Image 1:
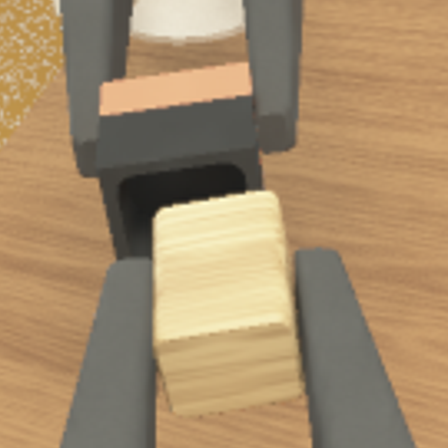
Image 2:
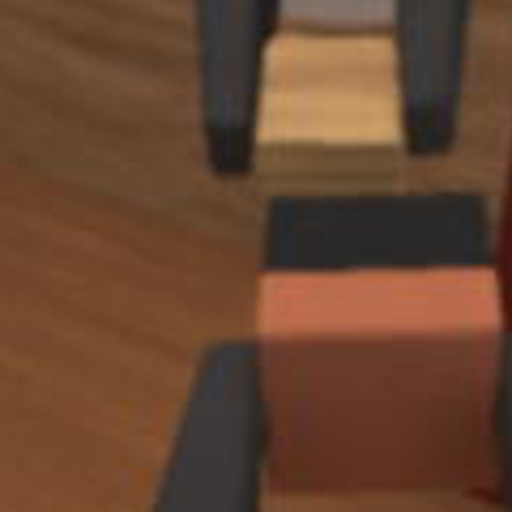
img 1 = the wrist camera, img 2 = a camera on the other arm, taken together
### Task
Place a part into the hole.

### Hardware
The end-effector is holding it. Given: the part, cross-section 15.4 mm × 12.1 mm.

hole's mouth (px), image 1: (186, 213)
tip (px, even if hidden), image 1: (222, 238)
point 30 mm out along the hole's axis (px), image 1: (188, 346)
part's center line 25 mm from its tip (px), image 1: (229, 359)
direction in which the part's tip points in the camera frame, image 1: [-0.01, -0.62, 0.78]
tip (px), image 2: (328, 192)
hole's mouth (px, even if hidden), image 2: (377, 271)
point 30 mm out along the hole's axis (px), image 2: (374, 137)
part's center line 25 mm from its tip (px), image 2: (331, 92)
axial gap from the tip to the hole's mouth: 11.8 mm
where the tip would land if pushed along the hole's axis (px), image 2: (327, 248)
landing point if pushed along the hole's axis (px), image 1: (220, 190)
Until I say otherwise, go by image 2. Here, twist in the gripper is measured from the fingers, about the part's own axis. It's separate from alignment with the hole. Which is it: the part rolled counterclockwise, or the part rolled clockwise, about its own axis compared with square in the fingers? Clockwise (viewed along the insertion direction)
counterclockwise
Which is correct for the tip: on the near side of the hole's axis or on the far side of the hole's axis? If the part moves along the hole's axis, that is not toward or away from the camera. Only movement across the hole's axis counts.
near side
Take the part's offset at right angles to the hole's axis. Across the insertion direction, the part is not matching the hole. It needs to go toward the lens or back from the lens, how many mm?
Back from the lens, 2.6 mm.
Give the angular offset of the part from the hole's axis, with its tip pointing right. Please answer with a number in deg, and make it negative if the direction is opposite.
0
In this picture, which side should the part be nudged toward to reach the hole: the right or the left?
It should be nudged toward the right.
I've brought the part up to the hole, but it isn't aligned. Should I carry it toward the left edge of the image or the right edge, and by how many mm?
The right edge, 5.0 mm
